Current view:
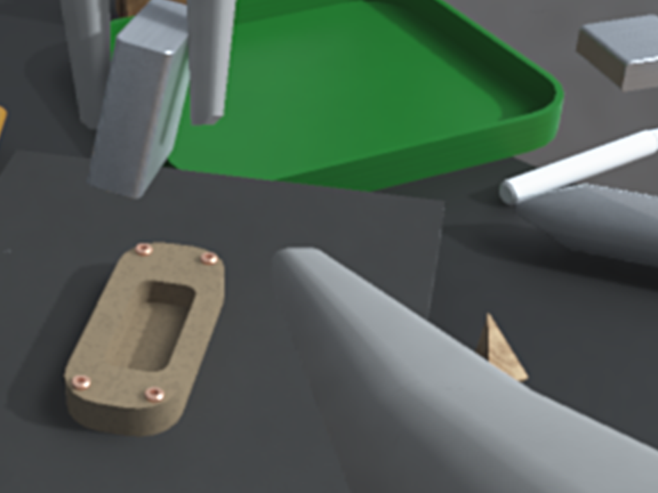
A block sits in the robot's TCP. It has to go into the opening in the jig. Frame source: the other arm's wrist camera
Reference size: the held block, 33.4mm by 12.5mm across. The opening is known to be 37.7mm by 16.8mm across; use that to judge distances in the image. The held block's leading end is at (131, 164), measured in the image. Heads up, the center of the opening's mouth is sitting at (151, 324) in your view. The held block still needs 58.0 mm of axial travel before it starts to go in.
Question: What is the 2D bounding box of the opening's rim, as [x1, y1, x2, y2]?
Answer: [100, 278, 199, 374]
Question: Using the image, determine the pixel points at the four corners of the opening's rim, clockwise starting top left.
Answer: (139, 278), (199, 286), (164, 374), (100, 364)
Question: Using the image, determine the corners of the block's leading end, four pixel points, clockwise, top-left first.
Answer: (124, 131), (174, 146), (138, 201), (84, 184)
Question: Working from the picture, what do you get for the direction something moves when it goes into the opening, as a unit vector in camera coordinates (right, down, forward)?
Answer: [0.04, 0.82, 0.58]
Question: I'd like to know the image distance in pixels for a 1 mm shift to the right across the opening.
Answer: 3.8
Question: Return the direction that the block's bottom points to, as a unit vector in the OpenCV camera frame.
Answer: [-0.19, 0.86, 0.48]
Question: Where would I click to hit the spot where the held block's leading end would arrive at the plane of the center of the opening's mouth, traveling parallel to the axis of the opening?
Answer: (137, 362)
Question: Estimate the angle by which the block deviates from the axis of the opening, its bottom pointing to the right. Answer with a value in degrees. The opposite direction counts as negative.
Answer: -13.1
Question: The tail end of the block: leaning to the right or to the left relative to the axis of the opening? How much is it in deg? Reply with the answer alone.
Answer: 13.1° right
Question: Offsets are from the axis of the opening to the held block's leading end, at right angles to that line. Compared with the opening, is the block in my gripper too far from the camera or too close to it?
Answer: It's too close to the camera.
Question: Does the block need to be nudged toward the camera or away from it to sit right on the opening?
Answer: Away from it
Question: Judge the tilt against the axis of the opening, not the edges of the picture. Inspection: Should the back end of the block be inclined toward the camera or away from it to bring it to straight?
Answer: The back end should be inclined 6.0° toward the camera.
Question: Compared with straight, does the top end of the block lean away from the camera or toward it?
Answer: away
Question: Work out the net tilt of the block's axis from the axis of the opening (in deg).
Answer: 14.4
